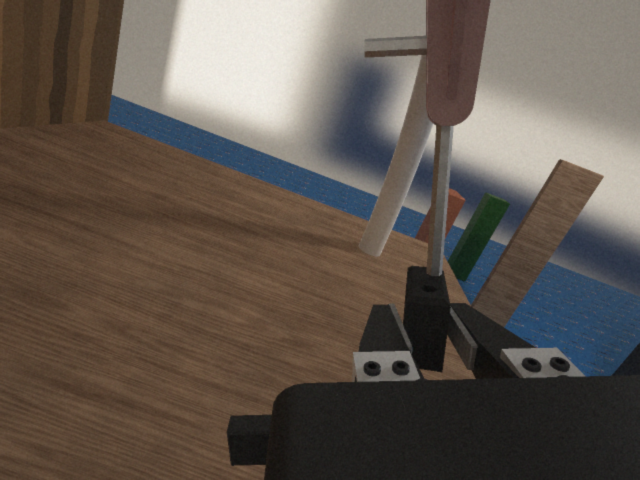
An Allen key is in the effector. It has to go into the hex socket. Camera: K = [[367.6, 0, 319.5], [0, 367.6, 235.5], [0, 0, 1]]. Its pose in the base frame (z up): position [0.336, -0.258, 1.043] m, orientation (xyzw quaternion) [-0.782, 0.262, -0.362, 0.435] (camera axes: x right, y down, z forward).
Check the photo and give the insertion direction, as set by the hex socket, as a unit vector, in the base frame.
[0.16, -0.30, -0.94]
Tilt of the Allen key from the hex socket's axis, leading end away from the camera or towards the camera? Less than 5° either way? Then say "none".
none
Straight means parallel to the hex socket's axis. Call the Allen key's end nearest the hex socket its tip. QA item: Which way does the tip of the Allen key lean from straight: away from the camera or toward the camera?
The tip leans 3° toward the camera.
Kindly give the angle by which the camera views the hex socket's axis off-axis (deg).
64
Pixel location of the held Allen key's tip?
(434, 274)
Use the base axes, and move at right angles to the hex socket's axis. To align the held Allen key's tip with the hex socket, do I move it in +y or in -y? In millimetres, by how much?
2 mm -y
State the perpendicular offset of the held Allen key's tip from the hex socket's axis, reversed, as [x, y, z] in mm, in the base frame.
[-9.1, -2.1, -0.9]
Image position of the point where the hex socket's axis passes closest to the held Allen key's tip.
(429, 284)
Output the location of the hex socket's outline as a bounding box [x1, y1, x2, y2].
[420, 285, 437, 292]
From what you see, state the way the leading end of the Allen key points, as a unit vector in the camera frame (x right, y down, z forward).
[0.01, 0.97, 0.25]
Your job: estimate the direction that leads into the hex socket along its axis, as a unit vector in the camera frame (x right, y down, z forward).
[0.00, 0.95, 0.32]
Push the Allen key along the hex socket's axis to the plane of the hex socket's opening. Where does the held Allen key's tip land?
(433, 278)
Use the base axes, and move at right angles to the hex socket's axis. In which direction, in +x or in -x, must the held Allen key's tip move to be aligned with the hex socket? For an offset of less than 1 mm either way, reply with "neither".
-x
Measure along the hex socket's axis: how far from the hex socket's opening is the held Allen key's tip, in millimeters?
2 mm
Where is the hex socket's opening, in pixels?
(428, 288)
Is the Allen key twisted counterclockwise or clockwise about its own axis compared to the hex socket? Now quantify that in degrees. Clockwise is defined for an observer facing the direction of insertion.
Hard to tell from this view: somewhere between 0° and 30° counterclockwise. A closer look or another angle would help.
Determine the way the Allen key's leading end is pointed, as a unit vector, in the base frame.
[0.12, -0.35, -0.93]
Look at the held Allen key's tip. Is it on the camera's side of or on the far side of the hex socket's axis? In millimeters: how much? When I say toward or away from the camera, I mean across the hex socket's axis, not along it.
9 mm to the far side
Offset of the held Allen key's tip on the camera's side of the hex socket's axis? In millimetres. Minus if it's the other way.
-9
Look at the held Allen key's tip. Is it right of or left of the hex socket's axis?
right
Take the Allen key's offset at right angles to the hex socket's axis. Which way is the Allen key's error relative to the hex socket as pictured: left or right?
Right
